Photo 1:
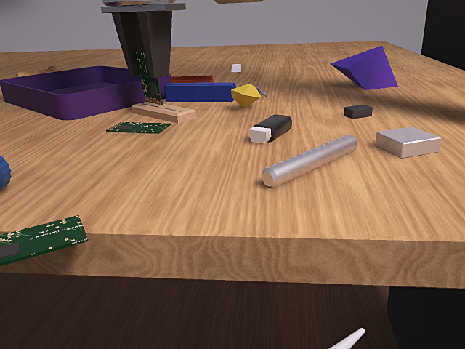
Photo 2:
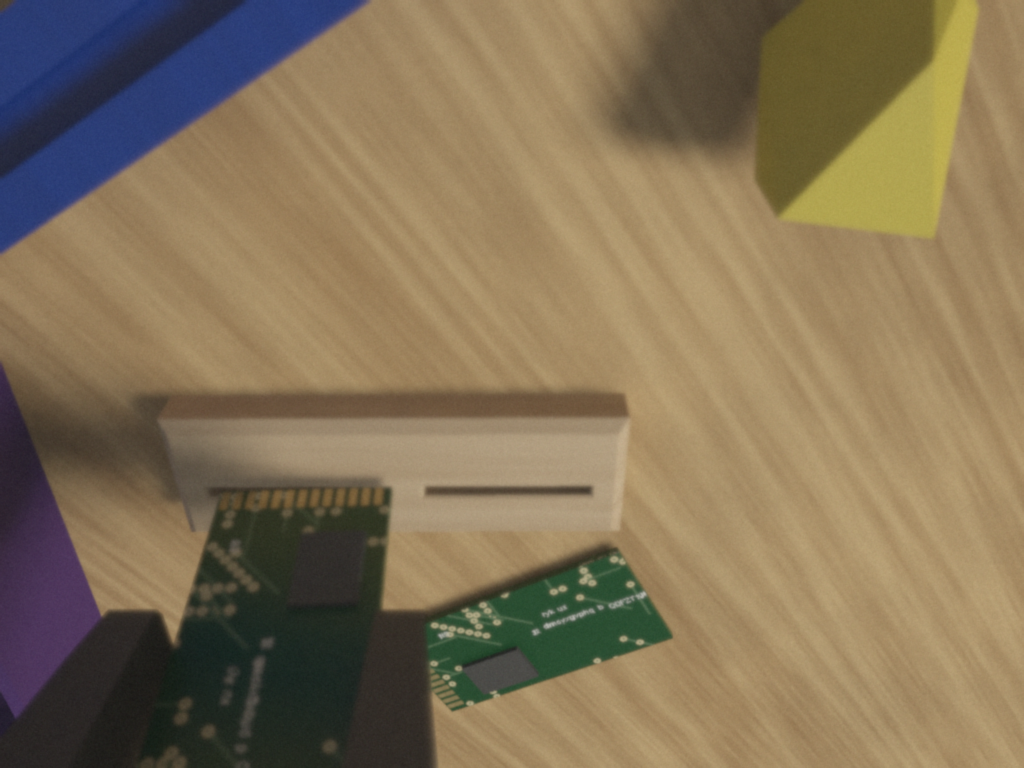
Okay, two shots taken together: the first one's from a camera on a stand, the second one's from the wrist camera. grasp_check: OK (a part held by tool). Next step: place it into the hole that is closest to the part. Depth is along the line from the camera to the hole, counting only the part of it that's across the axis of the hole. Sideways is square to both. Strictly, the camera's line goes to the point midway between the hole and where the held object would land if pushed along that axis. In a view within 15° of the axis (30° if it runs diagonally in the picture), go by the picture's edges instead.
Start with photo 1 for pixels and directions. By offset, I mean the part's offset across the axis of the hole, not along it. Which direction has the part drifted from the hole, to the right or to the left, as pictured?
It has drifted to the right.
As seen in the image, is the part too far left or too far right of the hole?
Too far right
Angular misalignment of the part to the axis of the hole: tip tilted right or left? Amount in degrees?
Right, 3°
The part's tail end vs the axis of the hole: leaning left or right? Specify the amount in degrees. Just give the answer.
Left, 3°
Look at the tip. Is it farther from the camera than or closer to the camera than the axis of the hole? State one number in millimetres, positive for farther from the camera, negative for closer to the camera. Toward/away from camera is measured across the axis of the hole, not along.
-1.5
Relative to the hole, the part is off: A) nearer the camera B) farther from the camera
A
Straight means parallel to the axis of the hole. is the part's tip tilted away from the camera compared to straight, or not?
yes
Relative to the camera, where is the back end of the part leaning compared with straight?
Toward the camera
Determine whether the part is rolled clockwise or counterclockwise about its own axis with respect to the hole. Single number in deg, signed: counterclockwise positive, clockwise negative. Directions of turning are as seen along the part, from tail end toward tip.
0
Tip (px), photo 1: (153, 102)
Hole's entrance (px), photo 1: (150, 105)
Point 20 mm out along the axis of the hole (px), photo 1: (147, 85)
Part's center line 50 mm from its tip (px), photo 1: (144, 54)
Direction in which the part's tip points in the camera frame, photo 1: [0.07, 0.87, 0.48]
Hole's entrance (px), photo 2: (290, 493)
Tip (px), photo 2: (307, 491)
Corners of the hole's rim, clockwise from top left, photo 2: (205, 488), (373, 488), (375, 497), (208, 498)
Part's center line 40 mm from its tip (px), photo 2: (259, 731)
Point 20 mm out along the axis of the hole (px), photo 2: (259, 585)
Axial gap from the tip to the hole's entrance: 2.3 mm
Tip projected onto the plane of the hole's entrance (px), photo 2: (310, 481)
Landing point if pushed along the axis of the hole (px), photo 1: (154, 105)
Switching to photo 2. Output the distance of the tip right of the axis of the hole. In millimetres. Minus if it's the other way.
2.5
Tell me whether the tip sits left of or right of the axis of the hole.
Right
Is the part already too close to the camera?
Yes
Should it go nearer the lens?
No
